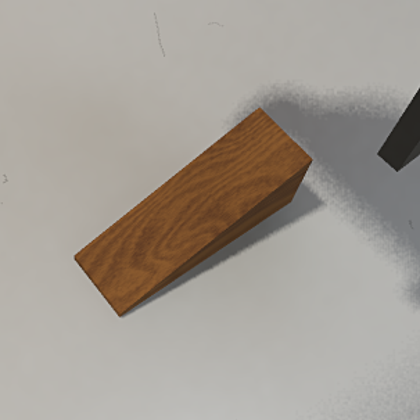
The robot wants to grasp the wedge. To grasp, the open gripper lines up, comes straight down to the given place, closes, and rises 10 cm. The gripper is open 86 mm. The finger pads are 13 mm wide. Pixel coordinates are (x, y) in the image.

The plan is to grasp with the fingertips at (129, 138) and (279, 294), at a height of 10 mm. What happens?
It's held firmly, and lifts cleanly.
